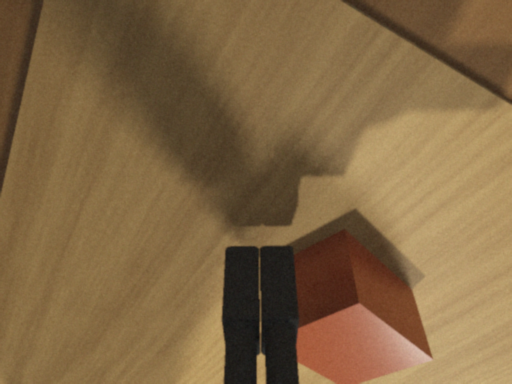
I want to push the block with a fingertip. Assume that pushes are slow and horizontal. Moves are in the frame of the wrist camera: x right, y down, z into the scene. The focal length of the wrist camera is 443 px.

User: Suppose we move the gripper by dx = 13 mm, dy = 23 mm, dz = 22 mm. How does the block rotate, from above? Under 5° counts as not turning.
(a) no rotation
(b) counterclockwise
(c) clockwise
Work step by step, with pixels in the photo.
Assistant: The push goes from [259, 266] to [294, 318].
In the photo, it goes mostly down.
The center of mass is at [344, 314]. Projected to the push's height, it's at [346, 326].
The push's line passes left of the center of mass.
Pushing down, left of the center of mass, turns it counterclockwise.
Answer: b

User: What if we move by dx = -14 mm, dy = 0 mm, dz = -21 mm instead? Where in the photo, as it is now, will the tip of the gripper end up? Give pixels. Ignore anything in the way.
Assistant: [208, 280]
